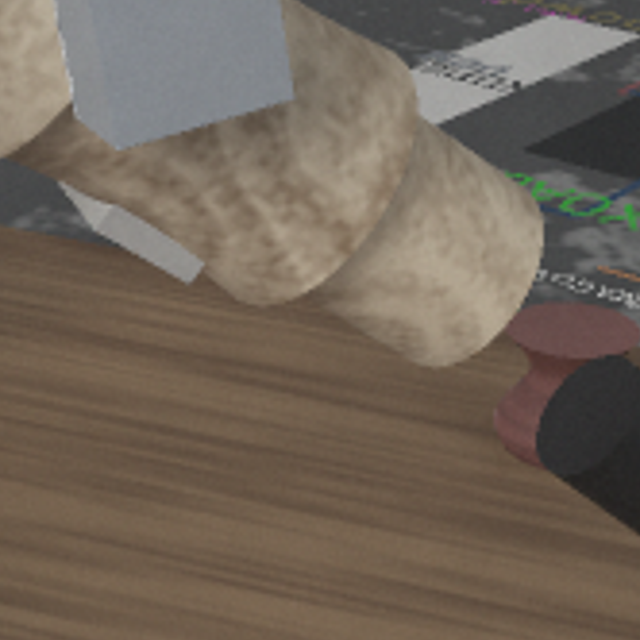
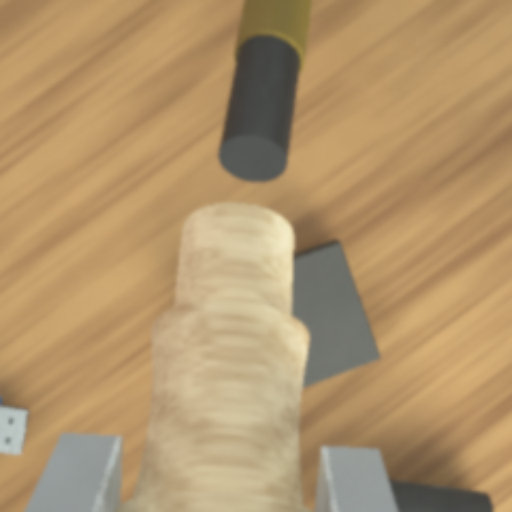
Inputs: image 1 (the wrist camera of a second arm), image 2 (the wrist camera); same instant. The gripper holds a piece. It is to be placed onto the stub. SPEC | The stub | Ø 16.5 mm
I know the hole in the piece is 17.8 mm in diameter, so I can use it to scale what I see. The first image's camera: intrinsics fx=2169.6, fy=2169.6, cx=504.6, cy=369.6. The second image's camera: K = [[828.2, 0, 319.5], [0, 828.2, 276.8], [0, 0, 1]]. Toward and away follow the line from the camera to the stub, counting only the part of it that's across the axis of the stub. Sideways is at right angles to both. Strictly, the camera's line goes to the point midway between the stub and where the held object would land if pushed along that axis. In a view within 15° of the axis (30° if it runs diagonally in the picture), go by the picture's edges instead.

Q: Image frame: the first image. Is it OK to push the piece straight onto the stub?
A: Not yet. Swing the piece's rear end 4° up in the image and 4° away from the camera, pivoting on its leading end. Move the piece 4.7 mm down in the image. Then push it straight on.
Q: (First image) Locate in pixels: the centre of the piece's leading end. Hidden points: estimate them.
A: x=467, y=274
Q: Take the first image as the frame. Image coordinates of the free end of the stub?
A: x=587, y=414
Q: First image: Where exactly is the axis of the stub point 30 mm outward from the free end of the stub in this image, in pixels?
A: x=415, y=287
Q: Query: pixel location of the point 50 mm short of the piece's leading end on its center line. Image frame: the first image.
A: x=126, y=54
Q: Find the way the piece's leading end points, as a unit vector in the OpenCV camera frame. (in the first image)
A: [0.67, 0.41, 0.62]
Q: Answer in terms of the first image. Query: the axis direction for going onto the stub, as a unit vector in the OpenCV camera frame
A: [0.66, 0.49, 0.57]
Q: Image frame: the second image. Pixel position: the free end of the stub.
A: x=252, y=159
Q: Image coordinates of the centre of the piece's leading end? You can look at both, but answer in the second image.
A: x=238, y=233
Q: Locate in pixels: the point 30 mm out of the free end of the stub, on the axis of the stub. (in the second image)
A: x=235, y=263
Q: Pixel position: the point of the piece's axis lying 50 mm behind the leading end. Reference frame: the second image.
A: x=221, y=462
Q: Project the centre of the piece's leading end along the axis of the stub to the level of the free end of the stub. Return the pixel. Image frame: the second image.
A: x=252, y=146
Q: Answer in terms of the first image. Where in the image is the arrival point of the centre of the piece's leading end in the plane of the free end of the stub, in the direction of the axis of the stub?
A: x=609, y=382
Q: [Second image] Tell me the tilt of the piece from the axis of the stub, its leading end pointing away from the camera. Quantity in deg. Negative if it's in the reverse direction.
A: -4
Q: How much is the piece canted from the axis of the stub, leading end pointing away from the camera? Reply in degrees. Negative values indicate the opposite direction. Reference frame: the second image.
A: -4
